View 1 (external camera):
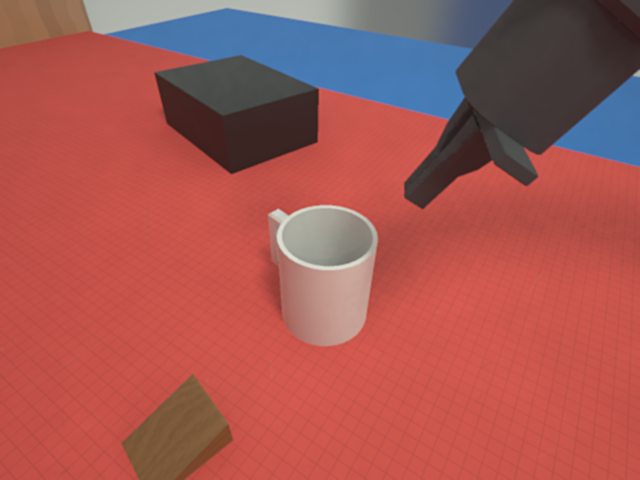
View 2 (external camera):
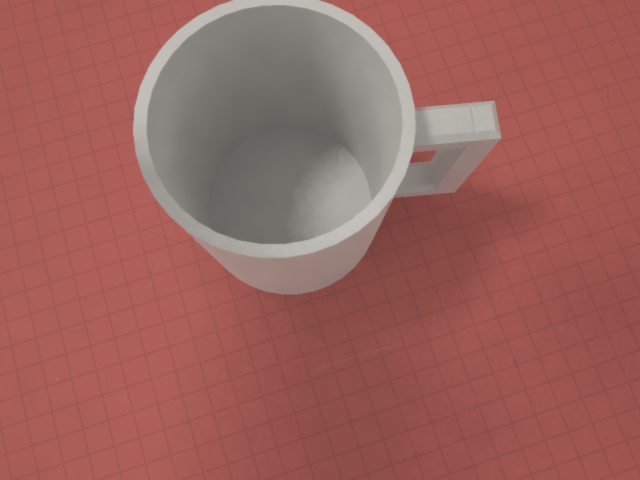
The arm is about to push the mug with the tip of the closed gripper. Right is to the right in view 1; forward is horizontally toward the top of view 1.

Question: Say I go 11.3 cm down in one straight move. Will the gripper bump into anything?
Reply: No
